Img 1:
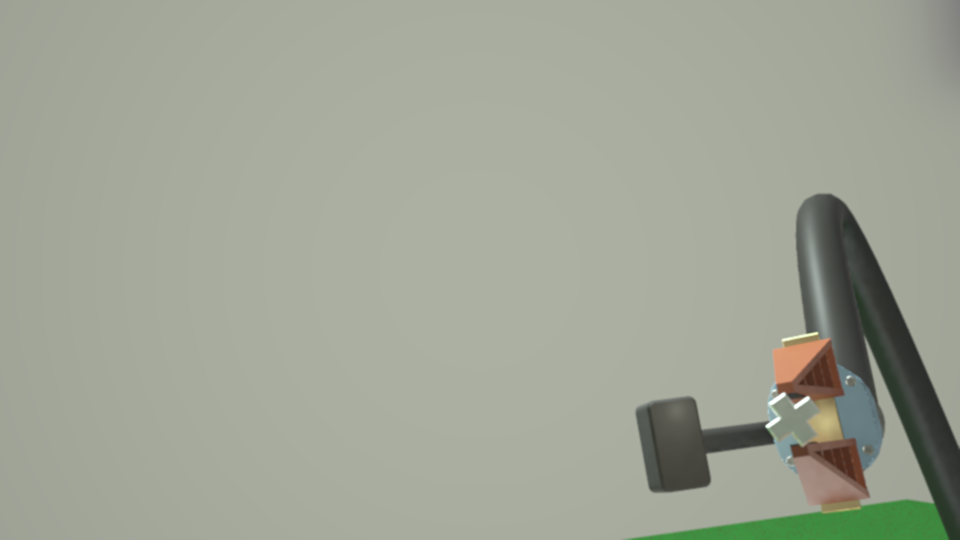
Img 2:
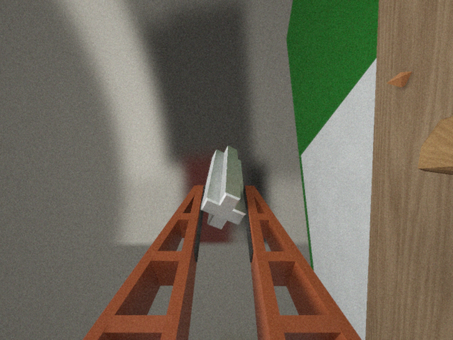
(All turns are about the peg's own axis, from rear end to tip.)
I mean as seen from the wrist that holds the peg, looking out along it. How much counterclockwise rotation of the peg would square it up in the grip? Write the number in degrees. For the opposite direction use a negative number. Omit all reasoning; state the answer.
25
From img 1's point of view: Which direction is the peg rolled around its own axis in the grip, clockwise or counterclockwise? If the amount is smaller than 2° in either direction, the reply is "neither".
counterclockwise
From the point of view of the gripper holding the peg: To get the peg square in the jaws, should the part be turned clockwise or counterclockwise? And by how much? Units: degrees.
counterclockwise, 25°
